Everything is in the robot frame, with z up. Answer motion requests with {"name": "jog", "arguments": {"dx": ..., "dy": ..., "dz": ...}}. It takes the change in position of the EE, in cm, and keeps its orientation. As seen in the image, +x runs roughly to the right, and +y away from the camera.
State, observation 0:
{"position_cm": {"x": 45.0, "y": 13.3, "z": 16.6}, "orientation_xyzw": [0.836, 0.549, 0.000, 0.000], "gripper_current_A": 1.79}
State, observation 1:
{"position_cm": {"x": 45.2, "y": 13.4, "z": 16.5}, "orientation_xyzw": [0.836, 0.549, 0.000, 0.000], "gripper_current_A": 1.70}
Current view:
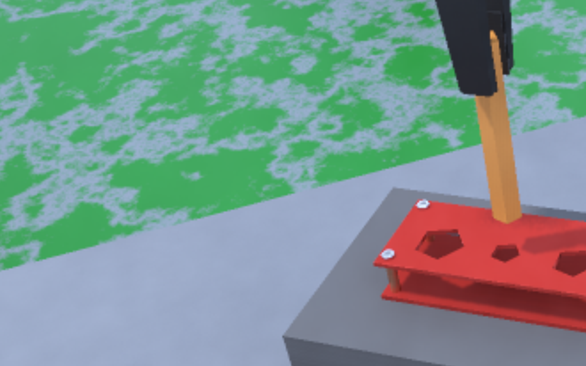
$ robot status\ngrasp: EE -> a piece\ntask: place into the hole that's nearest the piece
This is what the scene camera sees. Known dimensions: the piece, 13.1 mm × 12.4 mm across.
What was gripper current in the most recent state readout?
1.70 A
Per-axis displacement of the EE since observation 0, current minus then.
{"x": 0.2, "y": 0.1, "z": -0.1}
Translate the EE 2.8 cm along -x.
{"name": "jog", "arguments": {"dx": -2.8, "dy": 0.0, "dz": 0.0}}
